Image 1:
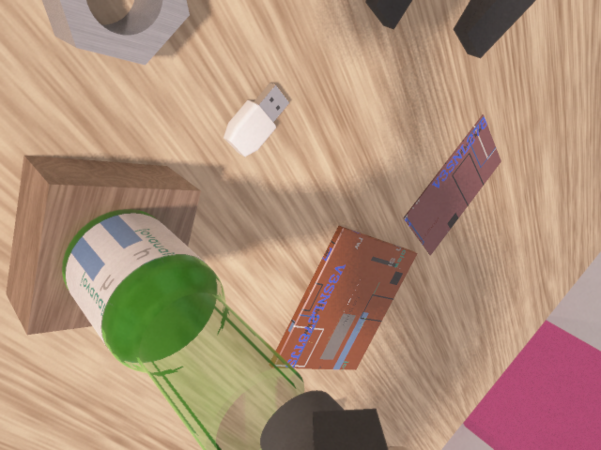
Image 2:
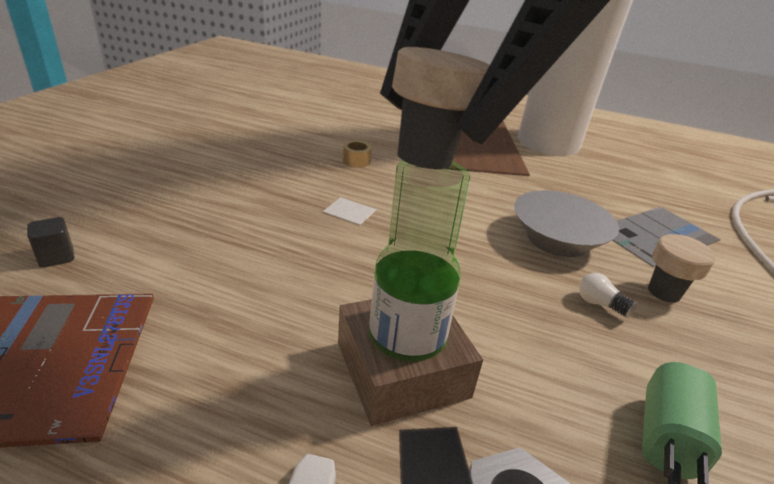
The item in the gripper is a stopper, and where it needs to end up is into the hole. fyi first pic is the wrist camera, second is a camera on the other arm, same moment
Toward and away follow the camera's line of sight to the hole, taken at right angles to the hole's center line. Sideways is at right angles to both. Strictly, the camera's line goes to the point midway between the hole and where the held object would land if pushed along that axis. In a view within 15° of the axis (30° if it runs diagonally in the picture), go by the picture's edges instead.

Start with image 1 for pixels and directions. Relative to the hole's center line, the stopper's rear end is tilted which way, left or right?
Left

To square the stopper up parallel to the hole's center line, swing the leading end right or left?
Left
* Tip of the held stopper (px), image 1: x=297, y=424
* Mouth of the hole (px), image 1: x=258, y=417
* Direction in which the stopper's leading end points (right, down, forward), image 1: [-0.52, -0.45, 0.73]
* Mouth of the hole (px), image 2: x=433, y=172
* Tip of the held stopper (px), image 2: x=424, y=158
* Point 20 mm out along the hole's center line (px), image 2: x=440, y=123
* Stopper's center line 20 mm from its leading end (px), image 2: x=435, y=105
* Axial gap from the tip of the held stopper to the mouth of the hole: 7 mm
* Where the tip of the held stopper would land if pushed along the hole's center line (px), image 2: x=421, y=176
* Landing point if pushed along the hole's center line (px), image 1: x=279, y=404
